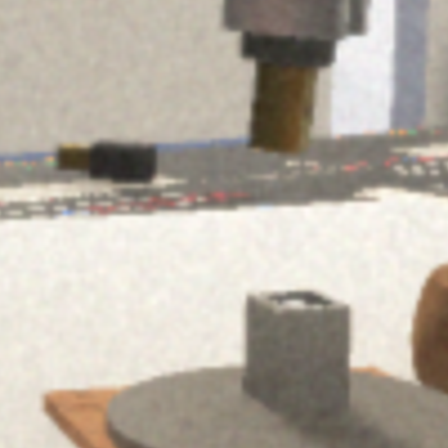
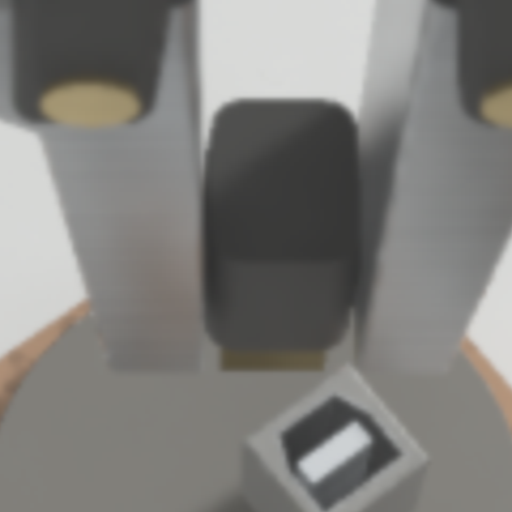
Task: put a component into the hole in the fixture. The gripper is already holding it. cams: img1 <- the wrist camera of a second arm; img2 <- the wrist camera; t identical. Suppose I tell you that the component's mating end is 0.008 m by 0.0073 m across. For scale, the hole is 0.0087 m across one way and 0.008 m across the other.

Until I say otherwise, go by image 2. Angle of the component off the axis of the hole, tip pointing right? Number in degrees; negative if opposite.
-1
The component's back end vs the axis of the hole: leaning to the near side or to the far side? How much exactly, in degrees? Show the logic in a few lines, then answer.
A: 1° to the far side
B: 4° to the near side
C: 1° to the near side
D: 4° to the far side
If it were straight, the component would be seen about 22° from end-on
It's seen about 18° from end-on
Its back end leans 22 - 18 = 4° to the near side, so its tip points to the far side
Answer: B
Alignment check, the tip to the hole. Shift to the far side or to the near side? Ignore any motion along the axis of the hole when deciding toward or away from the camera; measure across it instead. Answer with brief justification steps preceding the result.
Image 2: tip at [271, 325], hole at [335, 449]
Image 1: tip at [277, 149], hole at [298, 299]
Let g be the gap along the axis, d the offset away from image 2's camera, and s the offset to the right in image 2
s ≈ -6.1 mm
In image 2 it looks 8.7 mm out along the axis: 0.33 g + 0.94 d + 0.05 s = 8.7
In image 1 it looks 20.4 mm out along the axis: 0.97 g + 0.07 d + 0.21 s = 20.4
Solving: g = 22.2 mm, d = 1.8 mm
Answer: Near side
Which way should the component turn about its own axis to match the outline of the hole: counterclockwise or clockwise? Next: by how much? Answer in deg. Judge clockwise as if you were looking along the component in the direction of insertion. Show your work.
Across its tip, its midline runs from [219, 325] to [323, 326]
Matched to the hole, that would run from [229, 355] to [312, 296]
So it's rolled about 37° clockwise
Answer: 37° counterclockwise
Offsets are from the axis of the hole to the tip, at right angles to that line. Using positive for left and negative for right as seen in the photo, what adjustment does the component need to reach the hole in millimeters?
-6.1 mm
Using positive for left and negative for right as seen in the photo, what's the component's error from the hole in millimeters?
+6.1 mm
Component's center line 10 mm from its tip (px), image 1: [285, 77]
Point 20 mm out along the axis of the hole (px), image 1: [303, 160]
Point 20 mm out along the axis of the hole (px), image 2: [347, 365]
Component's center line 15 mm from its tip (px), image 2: [277, 258]
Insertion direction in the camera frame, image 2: [0.01, 0.39, 0.92]
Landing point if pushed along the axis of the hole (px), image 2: [266, 423]
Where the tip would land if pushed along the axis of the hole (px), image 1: [272, 306]
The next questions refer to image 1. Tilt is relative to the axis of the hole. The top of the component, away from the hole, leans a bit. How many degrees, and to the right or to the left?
4° to the right
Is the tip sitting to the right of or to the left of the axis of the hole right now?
Left
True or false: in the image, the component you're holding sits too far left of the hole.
True
